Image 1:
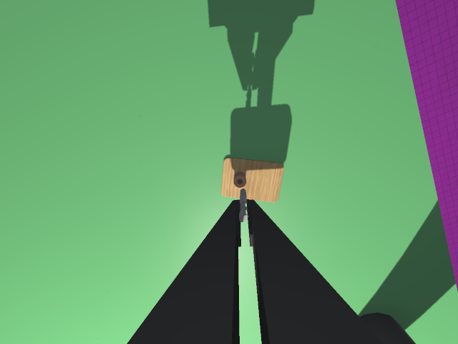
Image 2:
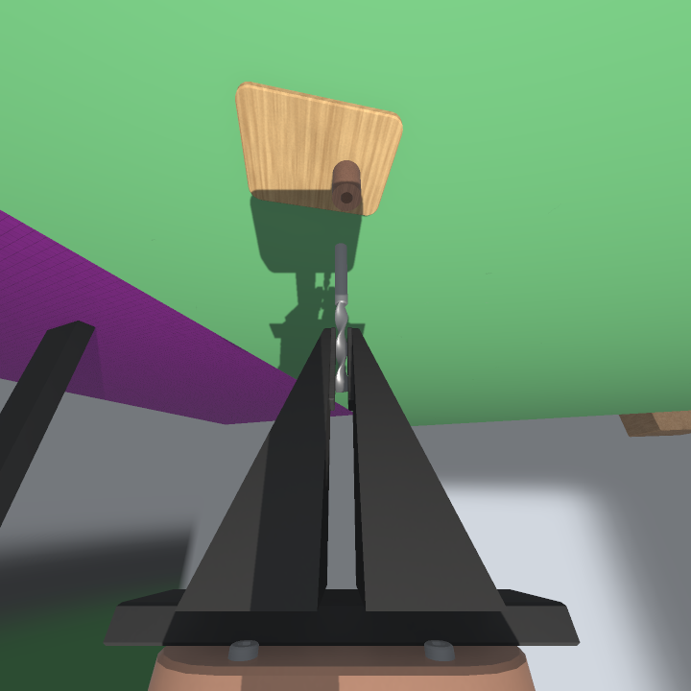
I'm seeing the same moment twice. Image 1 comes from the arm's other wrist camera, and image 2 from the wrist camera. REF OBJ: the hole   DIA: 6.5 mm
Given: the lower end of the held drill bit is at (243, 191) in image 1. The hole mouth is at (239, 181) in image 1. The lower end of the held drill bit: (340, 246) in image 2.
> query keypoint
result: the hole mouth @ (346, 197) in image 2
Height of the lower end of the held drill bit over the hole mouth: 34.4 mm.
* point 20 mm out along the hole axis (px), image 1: (239, 187)
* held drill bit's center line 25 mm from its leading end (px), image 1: (243, 198)
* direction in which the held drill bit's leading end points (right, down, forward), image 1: [0.08, -0.11, 0.99]
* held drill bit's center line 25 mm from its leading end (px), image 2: (341, 293)
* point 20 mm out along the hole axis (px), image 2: (347, 224)
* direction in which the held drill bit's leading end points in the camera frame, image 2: [-0.01, -0.95, 0.32]
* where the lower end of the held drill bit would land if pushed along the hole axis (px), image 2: (340, 198)
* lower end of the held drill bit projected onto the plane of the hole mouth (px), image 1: (242, 181)
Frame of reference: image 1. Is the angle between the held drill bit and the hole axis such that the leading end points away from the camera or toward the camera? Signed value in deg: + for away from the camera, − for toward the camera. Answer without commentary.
7.6
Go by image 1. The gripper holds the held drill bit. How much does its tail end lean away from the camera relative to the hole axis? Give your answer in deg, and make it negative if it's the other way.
-7.6
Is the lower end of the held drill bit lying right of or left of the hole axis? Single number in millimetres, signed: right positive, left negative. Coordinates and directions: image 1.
3.1
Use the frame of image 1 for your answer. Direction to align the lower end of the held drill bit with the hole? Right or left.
left
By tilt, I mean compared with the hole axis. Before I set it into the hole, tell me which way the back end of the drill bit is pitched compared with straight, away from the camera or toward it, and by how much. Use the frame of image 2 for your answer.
Away from the camera by 7.6°
